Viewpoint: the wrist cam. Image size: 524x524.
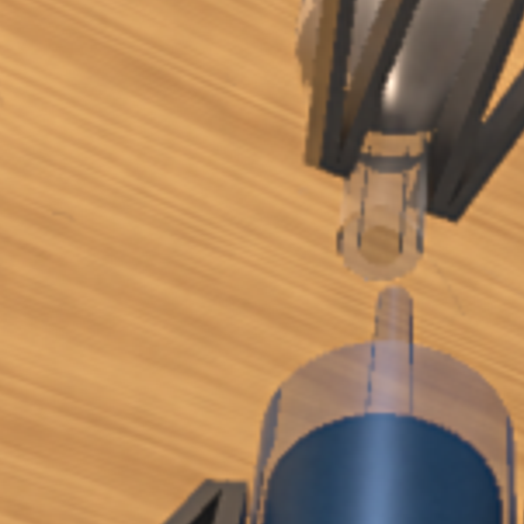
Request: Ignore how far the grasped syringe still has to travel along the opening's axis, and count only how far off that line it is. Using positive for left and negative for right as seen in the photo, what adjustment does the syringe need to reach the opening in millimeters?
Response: +2 mm
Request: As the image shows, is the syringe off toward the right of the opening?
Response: Yes
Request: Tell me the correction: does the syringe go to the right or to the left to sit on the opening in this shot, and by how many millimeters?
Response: To the left, 2 millimeters
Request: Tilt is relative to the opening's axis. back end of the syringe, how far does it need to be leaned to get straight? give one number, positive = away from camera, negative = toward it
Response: -2°
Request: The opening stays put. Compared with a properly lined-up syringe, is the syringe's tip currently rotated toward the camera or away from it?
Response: The tip is rotated 2° toward the camera.
